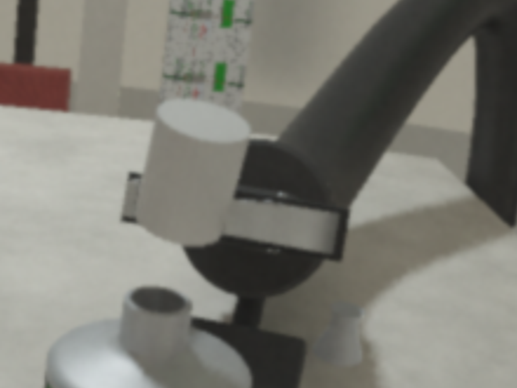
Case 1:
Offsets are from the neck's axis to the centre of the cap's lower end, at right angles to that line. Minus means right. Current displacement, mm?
-3 mm
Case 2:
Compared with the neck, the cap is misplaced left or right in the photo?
Right
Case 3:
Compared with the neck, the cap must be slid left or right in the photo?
Left
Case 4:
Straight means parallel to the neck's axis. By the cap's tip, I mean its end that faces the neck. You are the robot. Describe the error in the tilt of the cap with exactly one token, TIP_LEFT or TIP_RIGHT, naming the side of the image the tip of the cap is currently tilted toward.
TIP_LEFT
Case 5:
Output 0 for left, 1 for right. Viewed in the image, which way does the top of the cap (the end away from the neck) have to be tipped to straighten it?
0
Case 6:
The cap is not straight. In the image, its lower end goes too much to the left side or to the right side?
left
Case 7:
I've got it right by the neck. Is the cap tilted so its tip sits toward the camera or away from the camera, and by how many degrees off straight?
Tip away from the camera, 11.1°
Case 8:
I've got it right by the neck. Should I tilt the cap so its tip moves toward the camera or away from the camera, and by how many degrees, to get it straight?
Tip toward the camera, 11.1°
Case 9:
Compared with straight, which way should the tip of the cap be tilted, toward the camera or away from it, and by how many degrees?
Toward the camera, 11.1°
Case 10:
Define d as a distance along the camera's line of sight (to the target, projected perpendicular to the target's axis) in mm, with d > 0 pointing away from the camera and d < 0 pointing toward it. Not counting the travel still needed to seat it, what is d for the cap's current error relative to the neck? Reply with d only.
4
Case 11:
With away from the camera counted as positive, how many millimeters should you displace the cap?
-4 mm
